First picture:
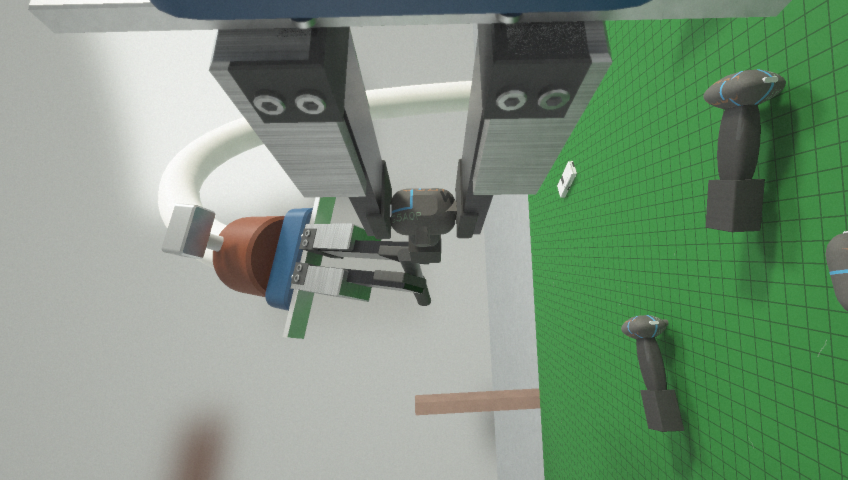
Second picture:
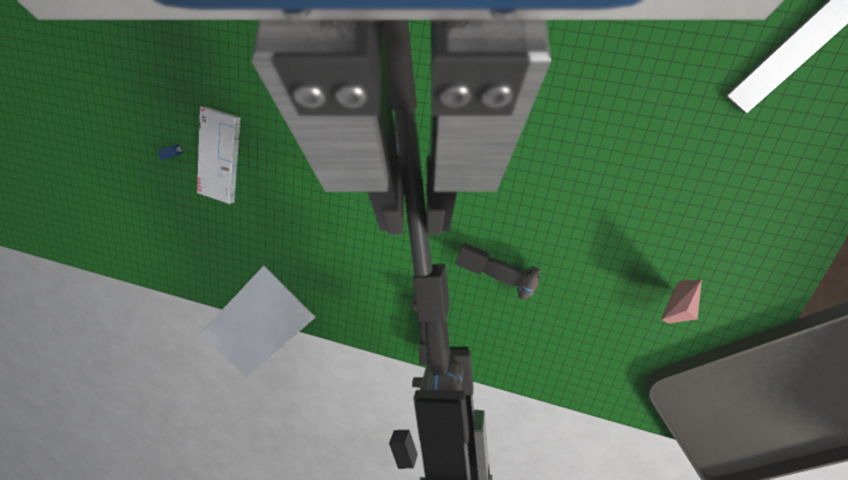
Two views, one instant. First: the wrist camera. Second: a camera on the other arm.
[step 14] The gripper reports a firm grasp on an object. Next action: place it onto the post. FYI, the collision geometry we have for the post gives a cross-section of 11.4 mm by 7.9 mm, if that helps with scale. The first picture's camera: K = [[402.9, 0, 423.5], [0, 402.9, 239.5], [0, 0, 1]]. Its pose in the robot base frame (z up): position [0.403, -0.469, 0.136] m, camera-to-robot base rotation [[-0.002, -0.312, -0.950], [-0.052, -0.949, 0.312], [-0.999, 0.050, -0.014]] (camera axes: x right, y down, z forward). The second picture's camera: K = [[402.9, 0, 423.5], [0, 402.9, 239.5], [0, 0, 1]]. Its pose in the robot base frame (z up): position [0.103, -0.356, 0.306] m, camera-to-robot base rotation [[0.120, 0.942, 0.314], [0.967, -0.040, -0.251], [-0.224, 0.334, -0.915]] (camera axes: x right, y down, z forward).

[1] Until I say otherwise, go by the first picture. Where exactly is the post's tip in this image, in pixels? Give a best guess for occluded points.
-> [406, 254]

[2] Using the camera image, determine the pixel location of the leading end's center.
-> [425, 251]

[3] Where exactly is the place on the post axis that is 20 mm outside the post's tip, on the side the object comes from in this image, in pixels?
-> [403, 244]

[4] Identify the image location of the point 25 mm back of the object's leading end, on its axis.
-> [424, 238]

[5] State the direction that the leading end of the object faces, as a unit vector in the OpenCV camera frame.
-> [0.02, 0.31, 0.95]

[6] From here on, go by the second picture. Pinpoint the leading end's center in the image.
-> [429, 270]

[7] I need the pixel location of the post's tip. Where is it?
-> [423, 271]

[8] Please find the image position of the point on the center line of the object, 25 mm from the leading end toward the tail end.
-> [434, 316]

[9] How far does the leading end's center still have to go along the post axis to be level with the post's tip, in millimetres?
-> 3.6 mm

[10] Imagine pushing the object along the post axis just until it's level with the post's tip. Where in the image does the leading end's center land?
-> [428, 263]

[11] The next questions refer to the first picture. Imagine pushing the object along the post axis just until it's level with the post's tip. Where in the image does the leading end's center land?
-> [426, 253]

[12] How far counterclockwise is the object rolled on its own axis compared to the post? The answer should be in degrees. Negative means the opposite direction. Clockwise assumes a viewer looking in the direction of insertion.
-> 1

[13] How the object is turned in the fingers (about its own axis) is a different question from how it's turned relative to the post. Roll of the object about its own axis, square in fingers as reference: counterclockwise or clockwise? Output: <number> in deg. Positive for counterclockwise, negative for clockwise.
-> 0

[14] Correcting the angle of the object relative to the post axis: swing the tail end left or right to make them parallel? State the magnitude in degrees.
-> left, 2°

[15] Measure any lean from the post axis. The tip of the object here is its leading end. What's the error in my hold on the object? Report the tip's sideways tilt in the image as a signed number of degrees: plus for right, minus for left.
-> -2°

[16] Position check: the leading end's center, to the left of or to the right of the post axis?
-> right

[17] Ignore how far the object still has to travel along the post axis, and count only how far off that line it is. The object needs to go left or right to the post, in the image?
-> Left

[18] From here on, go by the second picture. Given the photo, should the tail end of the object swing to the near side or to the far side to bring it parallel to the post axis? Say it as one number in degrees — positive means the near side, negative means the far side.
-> 2

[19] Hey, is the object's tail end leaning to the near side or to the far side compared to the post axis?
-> far side

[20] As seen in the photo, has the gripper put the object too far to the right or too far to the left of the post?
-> It has put it too far to the right.
